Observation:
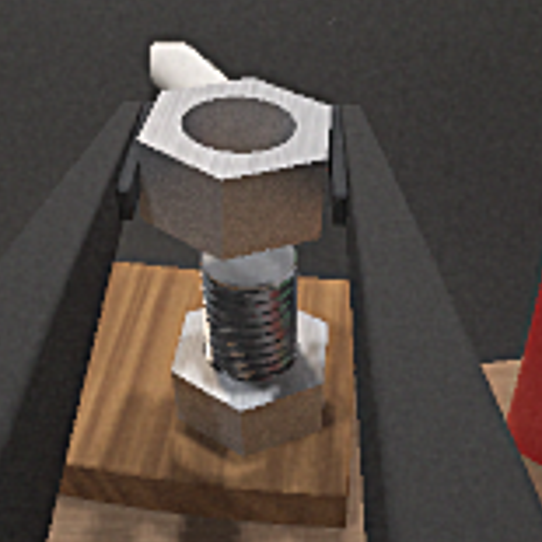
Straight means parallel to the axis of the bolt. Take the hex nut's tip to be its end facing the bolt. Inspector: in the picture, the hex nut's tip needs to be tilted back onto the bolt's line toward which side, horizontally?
Right
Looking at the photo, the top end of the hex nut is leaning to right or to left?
right
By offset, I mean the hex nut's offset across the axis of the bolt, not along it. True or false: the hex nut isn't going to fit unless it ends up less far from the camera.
False
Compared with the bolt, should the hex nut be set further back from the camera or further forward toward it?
Further back
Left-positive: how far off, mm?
2.1 mm
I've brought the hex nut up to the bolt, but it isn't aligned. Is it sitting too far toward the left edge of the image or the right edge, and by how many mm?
The left edge, 2.1 mm
